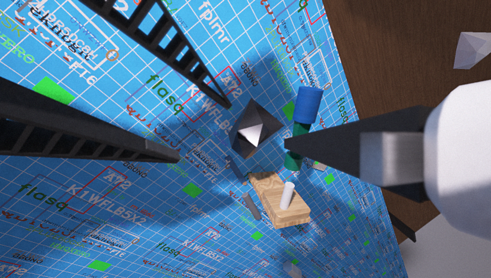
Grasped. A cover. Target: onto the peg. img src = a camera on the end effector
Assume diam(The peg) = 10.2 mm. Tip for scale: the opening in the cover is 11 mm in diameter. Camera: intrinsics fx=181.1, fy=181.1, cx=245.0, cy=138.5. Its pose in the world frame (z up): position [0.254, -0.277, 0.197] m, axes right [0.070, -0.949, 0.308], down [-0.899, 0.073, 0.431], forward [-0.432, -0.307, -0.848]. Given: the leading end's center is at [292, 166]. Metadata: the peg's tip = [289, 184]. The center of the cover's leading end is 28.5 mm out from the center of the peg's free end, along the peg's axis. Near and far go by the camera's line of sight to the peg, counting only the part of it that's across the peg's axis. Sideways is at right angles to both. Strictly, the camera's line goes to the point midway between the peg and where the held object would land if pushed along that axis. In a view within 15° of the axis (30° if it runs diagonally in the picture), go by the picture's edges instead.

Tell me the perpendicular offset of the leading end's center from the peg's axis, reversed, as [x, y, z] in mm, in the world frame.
[-0.5, -8.6, -6.2]
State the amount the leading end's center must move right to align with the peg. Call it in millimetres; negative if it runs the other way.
2.7
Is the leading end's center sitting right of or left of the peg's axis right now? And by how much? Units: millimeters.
Left, 2.7 mm
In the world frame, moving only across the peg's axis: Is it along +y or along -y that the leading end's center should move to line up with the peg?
-y
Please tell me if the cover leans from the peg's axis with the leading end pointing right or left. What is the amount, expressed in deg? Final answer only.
Right, 1°
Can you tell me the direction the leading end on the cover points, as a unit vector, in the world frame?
[-1.00, 0.02, 0.00]
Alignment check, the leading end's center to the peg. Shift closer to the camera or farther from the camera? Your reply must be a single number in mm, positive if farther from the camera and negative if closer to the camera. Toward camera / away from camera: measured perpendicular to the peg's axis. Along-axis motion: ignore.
10.3
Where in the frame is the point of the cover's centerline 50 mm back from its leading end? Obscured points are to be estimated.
[304, 117]
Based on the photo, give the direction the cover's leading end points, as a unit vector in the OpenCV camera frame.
[-0.09, 0.90, 0.43]
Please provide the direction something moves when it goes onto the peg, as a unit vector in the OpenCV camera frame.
[-0.12, 0.90, 0.41]
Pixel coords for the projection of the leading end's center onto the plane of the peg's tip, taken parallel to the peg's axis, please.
[285, 189]
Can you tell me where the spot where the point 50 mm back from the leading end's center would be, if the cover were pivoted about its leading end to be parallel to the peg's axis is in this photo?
[305, 117]
